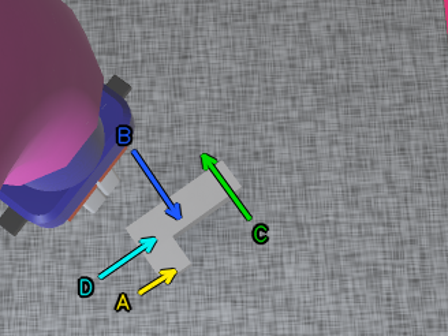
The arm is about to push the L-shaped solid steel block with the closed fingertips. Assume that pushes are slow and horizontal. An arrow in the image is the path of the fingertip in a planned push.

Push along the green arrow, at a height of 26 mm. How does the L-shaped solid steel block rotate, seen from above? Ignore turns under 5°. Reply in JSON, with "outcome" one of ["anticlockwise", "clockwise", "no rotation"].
{"outcome": "anticlockwise"}
